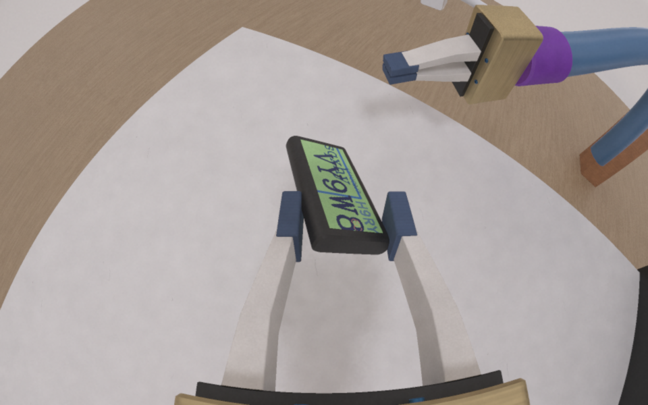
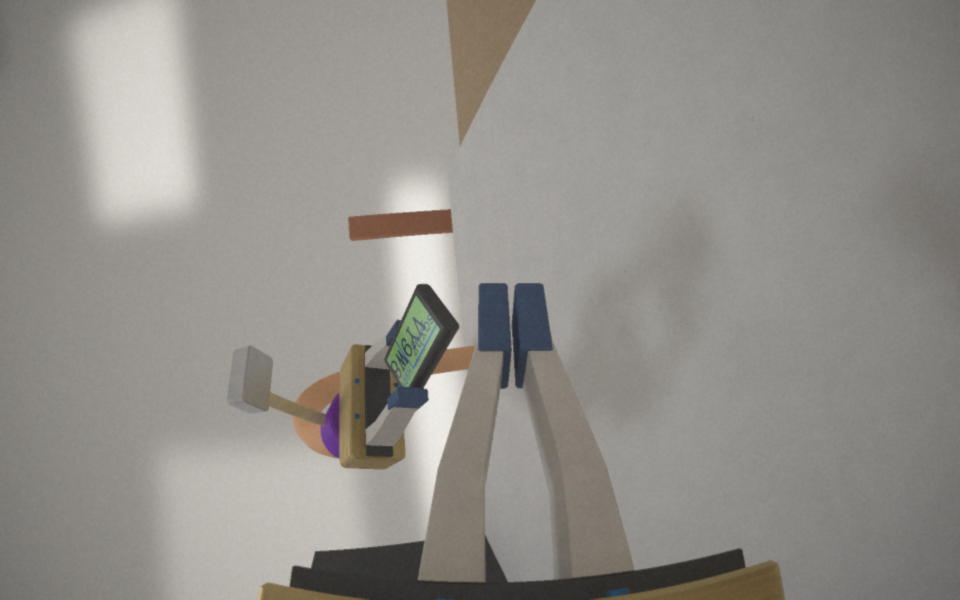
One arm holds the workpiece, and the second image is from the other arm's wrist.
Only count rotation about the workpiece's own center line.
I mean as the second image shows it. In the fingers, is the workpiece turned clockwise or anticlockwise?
anticlockwise
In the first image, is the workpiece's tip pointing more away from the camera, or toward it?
away
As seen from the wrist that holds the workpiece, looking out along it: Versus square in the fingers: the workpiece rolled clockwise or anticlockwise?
clockwise
